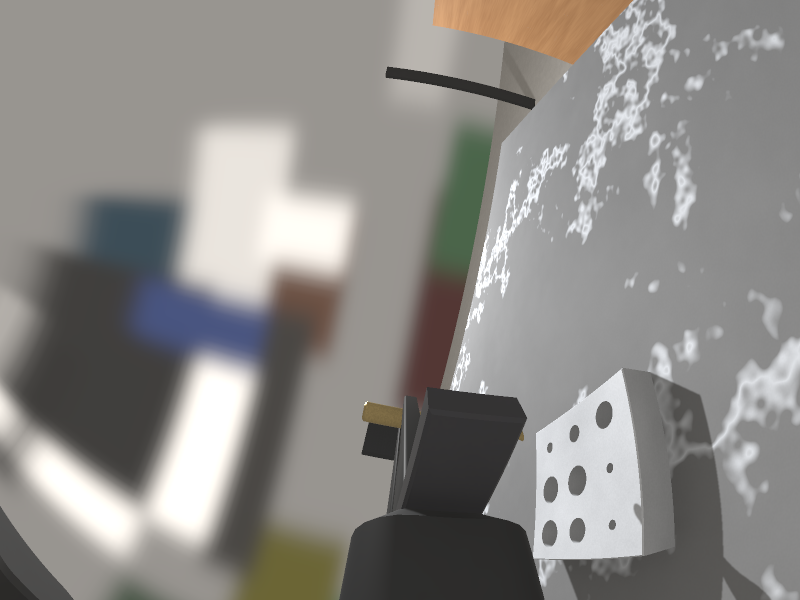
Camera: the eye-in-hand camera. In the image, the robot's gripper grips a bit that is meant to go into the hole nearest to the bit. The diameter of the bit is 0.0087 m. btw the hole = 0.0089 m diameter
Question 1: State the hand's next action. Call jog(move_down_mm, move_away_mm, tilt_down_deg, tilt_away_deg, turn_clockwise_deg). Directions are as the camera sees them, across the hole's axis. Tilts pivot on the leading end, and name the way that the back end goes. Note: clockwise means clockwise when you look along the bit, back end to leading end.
jog(-2.4, 2.6, 0, 0, 0)
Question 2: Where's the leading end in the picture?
[521, 434]
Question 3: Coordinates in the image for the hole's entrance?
[574, 433]
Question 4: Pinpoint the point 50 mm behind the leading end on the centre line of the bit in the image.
[414, 420]
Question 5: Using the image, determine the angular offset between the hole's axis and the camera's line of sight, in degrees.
55.5°
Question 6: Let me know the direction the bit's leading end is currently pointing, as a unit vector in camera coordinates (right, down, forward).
[0.98, 0.19, -0.02]
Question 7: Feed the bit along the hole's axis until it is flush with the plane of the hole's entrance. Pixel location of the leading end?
[576, 438]
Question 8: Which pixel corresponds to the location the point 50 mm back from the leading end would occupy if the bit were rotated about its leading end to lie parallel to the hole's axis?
[414, 420]
